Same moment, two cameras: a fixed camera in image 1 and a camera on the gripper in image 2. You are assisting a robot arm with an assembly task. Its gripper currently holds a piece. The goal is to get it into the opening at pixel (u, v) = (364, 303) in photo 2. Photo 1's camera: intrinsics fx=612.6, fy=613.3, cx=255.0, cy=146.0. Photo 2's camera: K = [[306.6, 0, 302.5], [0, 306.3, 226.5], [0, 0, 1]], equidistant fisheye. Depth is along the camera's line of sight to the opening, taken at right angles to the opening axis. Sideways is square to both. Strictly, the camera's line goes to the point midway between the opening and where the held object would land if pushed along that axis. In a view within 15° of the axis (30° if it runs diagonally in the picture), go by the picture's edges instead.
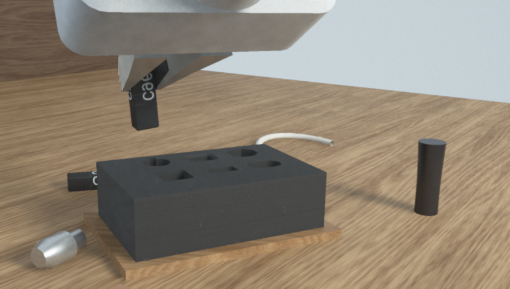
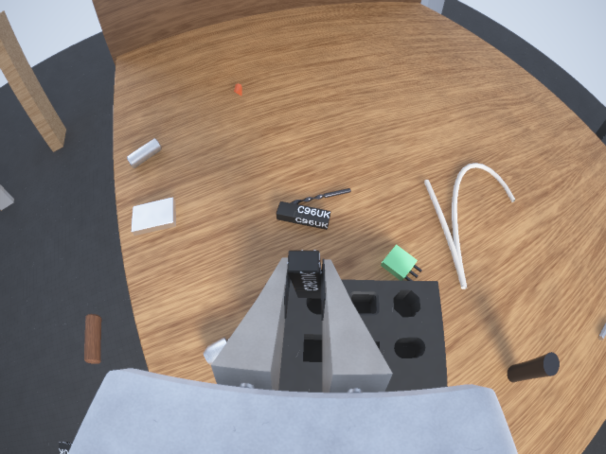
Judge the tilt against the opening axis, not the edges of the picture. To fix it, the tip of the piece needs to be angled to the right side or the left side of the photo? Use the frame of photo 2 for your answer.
It needs to be angled to the left side.
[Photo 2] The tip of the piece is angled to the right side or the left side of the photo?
It is angled to the right side.
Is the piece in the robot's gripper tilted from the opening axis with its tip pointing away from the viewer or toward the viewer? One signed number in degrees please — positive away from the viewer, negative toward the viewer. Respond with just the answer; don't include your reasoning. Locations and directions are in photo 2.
+5
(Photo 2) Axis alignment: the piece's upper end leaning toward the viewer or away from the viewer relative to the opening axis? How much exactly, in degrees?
toward, 5 degrees
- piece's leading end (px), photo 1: (145, 127)
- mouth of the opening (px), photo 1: (201, 157)
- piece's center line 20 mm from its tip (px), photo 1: (142, 99)
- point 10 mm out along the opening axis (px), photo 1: (201, 144)
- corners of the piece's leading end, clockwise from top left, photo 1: (133, 126), (152, 123), (158, 127), (137, 130)
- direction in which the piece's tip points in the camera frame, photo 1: [0.03, 0.94, 0.34]
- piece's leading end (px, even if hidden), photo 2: (310, 289)
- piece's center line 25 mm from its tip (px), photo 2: (307, 278)
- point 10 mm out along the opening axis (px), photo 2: (367, 299)
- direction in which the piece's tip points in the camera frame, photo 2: [0.09, 0.46, 0.88]
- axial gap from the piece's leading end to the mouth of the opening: 26.7 mm
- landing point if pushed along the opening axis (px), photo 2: (309, 301)
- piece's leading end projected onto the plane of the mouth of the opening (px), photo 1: (146, 163)
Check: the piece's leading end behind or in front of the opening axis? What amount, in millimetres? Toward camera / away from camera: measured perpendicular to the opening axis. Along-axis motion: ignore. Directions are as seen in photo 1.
in front, 14.6 mm
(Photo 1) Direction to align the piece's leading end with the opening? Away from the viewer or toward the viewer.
away
